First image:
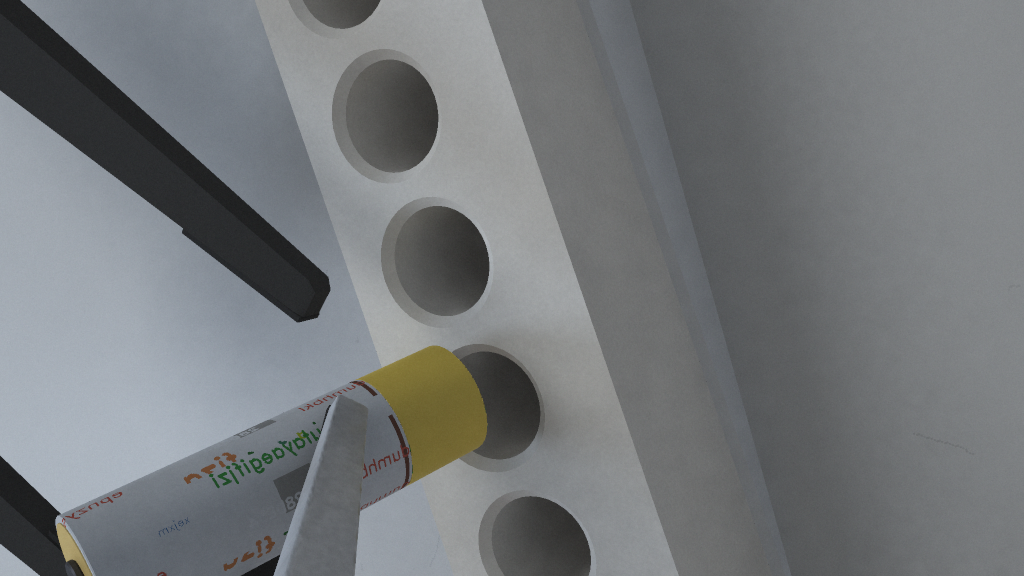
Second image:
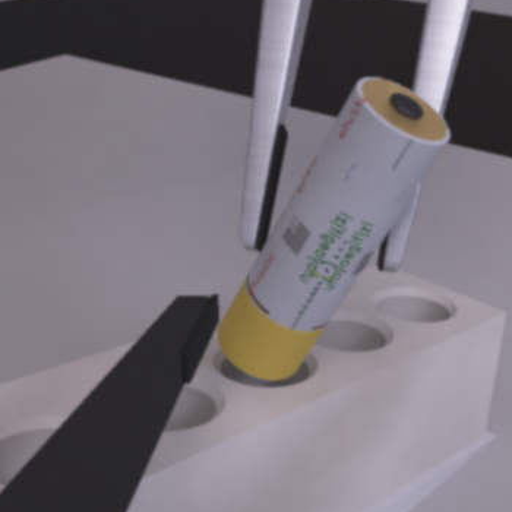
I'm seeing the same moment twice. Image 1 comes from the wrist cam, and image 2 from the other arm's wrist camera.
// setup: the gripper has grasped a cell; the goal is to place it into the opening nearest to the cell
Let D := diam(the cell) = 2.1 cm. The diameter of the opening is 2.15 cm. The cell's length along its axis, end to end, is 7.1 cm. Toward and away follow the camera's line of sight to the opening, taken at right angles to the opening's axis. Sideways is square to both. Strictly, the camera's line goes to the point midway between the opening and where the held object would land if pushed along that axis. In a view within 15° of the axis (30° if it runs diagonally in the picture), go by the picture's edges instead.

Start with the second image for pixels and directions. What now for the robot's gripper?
Swing the cell's rear end 21° left and 17° away from the camera, pivoting on its tip. Move the cell 1.9 mm right and 4.5 mm away from the camera. Then guide it straight in.
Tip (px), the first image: [453, 396]
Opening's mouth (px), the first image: [485, 408]
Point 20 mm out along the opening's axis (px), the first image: [429, 439]
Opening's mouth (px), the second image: [265, 362]
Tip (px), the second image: [258, 346]
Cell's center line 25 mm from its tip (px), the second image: [304, 271]
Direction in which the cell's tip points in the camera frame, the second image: [-0.49, 0.70, 0.51]
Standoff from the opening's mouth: 6.2 mm
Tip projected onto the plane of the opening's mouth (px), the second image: [257, 370]
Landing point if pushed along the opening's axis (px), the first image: [470, 388]
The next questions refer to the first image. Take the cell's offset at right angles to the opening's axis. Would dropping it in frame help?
Yes
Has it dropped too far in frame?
No
